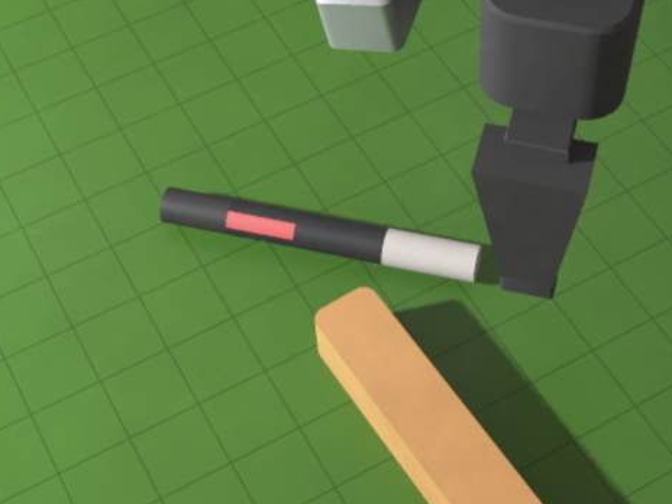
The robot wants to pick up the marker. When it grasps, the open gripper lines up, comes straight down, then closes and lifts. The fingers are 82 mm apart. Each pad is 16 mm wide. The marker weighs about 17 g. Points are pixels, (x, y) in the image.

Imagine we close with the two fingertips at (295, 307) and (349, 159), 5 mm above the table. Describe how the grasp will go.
It's held firmly, and lifts cleanly.
